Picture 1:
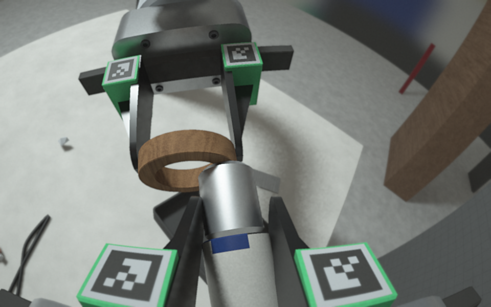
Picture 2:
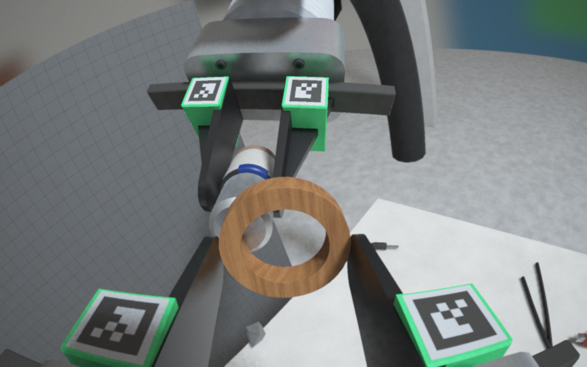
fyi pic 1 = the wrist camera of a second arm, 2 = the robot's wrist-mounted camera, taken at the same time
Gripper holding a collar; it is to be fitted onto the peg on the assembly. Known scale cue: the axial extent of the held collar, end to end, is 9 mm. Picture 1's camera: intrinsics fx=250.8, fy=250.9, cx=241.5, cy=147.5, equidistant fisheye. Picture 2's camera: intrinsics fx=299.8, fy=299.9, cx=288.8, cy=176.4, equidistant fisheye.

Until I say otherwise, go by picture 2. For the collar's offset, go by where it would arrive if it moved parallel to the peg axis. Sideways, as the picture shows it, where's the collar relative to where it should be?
Too far right

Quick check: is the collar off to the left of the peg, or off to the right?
It's off to the right.

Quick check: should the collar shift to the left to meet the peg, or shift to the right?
It should shift to the left.
